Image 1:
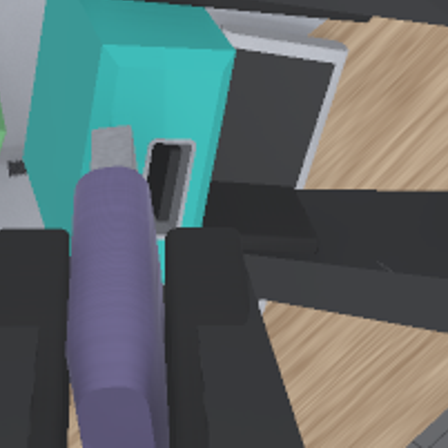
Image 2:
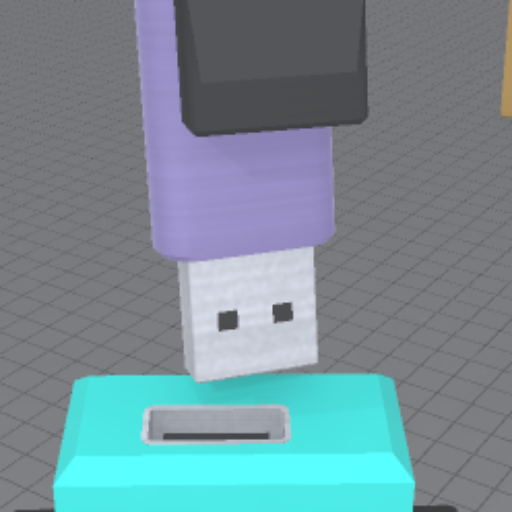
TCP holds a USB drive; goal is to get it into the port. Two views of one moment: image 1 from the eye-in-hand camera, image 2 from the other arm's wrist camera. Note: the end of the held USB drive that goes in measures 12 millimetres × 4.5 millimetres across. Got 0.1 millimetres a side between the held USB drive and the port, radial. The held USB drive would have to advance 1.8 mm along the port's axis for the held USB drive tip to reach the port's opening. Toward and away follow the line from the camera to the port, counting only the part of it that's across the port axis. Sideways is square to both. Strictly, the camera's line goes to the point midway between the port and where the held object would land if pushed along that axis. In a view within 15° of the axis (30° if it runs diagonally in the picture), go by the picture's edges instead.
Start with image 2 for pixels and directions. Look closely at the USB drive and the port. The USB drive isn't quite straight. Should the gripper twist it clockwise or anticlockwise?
clockwise
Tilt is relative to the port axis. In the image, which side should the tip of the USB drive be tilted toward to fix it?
Left
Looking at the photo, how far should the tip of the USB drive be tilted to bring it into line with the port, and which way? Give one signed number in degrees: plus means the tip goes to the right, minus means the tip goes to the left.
-3°
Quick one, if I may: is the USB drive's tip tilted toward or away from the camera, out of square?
Toward
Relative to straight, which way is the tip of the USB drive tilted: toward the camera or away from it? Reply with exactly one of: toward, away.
toward
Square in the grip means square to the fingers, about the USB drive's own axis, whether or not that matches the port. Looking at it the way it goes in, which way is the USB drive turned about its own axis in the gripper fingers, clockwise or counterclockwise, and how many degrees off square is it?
7° counterclockwise
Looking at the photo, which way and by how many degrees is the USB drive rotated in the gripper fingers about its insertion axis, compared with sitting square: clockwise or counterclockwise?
counterclockwise, 7°
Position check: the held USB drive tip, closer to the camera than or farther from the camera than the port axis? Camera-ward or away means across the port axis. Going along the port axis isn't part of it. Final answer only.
Farther
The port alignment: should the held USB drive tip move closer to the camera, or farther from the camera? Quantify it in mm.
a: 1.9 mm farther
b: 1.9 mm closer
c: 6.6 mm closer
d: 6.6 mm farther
c
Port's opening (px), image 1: x=164, y=189
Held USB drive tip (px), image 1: x=118, y=171
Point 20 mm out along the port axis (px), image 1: x=214, y=290
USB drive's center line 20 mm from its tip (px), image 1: x=118, y=279
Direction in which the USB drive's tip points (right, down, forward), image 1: [-0.01, -0.35, 0.94]
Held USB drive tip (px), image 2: x=251, y=366
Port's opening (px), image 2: x=216, y=424
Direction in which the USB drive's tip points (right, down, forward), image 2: [0.05, 0.96, 0.26]
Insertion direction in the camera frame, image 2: [-0.01, 0.88, 0.47]
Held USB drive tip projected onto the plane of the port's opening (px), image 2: x=251, y=383
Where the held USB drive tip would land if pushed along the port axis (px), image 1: x=114, y=163
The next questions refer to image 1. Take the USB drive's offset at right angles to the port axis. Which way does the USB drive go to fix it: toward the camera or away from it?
Away from the camera, 6.2 mm.
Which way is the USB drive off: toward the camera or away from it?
Toward the camera, 6.2 mm.
